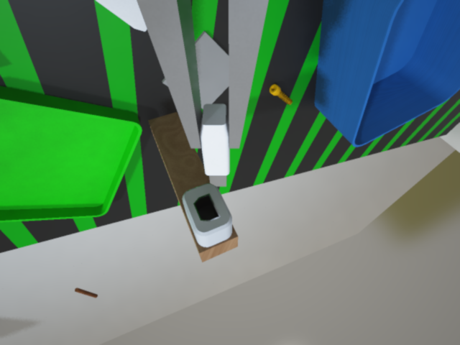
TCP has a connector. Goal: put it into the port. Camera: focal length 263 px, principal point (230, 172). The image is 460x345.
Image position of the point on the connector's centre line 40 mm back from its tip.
(215, 124)
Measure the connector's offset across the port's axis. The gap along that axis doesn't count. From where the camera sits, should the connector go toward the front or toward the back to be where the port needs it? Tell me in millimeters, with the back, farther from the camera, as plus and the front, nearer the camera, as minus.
-13.9 mm
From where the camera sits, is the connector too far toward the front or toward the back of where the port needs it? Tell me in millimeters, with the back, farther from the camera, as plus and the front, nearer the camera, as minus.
+13.9 mm
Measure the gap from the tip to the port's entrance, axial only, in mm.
11.7 mm
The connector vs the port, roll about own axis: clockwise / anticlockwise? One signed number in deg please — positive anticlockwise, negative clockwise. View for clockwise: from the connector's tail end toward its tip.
-24.3
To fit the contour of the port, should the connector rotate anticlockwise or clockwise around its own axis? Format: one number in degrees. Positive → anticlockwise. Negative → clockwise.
24.3
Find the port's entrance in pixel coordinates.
(205, 208)
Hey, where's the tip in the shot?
(218, 175)
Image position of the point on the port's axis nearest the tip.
(204, 198)
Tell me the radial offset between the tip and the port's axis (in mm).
16.7 mm
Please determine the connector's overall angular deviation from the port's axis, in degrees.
0.0°
